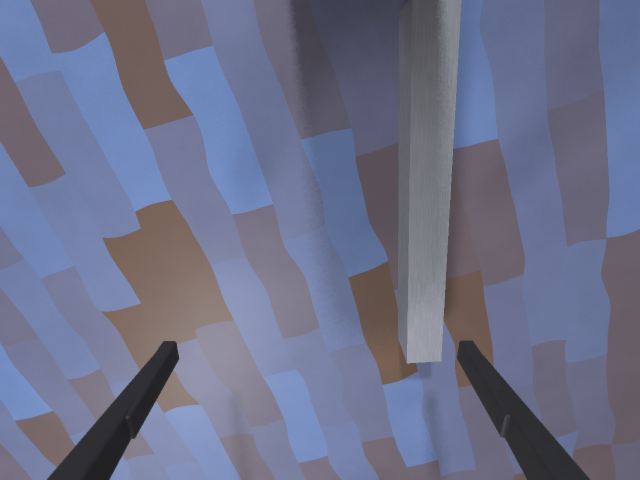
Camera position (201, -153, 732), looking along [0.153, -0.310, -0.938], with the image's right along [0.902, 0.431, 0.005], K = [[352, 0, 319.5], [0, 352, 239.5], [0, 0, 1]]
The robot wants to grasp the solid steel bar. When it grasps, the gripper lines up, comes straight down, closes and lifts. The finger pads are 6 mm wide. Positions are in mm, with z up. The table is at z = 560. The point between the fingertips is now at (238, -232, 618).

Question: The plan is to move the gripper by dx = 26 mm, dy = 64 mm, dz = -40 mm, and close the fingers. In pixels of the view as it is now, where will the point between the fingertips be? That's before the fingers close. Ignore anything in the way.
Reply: (431, 206)

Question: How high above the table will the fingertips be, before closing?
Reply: 18 mm

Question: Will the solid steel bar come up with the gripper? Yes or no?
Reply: Yes

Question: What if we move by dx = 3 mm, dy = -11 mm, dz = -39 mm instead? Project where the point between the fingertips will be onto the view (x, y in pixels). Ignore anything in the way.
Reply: (315, 318)
